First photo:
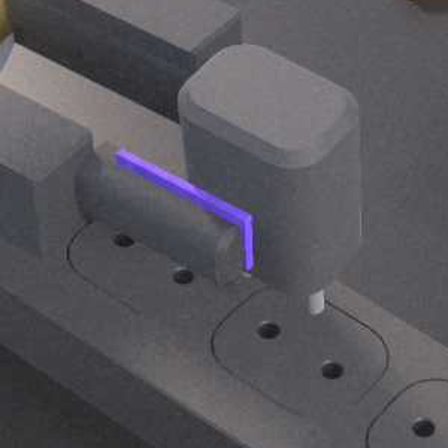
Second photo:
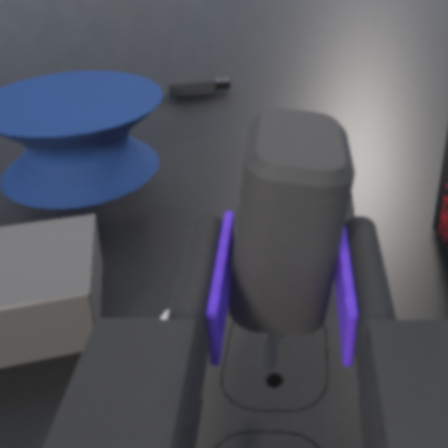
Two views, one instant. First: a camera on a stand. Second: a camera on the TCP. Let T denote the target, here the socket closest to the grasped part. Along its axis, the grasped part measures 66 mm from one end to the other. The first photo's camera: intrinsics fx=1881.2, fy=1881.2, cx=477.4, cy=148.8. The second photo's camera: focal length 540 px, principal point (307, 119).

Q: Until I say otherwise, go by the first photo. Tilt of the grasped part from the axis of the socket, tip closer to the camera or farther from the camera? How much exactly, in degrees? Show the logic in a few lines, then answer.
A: If it were straight, the grasped part would be seen about 42° from end-on
It's seen about 37° from end-on
Its upper end leans 42 - 37 = 5° closer to the camera, so its tip points farther from the camera
=> 5° farther

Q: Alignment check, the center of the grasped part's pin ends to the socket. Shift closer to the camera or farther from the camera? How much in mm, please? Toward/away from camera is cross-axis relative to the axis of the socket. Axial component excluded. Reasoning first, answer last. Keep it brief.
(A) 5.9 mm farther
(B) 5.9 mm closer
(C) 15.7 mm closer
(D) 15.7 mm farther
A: The first photo: tip at (281, 289), socket at (300, 349)
The second photo: tip at (269, 338), socket at (276, 354)
Let g be the gap along the axis, d the offset away from the first photo's camera, and s the offset to the right in the first photo
s ≈ -5.1 mm
In the first photo it looks 13.7 mm out along the axis: 0.64 g + 0.77 d + 0.01 s = 13.7
In the second photo it looks 4.2 mm out along the axis: 0.68 g - 0.41 d + 0.61 s = 4.2
Solving: g = 14.3 mm, d = 5.9 mm
=> B

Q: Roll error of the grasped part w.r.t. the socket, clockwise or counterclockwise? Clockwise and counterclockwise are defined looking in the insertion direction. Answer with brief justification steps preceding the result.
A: Across its tip, its midline runs from (241, 266) to (321, 311)
Matched to the socket, that would run from (242, 265) to (320, 313)
So it's rolled about 2° counterclockwise
=> counterclockwise

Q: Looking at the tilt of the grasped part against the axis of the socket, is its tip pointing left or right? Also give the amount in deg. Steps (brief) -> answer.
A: Tip at (281, 289)
50 mm back along its center line: (271, 147)
If it were straight, that would be at (288, 133)
The difference has a component of 16.1 px left
At about 4.73 px/mm, that's 16.1 / 4.73 = 3.4 mm
Its upper end leans asin(3.4 / 50) = 4° that way, so its tip points right
=> 4° right

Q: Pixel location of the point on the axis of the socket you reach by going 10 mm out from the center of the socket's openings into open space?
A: (301, 321)

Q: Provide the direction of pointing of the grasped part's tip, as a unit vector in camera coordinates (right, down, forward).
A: [-0.04, 0.66, 0.75]

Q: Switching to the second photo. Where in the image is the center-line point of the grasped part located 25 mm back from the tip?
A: (280, 270)

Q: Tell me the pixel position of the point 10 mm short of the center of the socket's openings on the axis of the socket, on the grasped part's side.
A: (276, 330)

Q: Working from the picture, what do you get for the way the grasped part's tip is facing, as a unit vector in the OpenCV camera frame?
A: [-0.14, 0.90, 0.41]

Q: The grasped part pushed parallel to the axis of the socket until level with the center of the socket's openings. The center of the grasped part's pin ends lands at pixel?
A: (269, 374)

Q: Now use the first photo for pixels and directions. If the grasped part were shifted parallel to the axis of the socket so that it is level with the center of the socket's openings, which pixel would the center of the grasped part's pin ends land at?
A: (279, 329)

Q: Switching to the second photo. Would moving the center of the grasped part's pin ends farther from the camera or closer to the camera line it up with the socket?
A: farther

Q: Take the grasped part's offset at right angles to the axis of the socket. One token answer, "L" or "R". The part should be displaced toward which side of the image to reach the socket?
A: R

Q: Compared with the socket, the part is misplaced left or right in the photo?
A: Left

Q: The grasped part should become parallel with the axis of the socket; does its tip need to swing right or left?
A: right
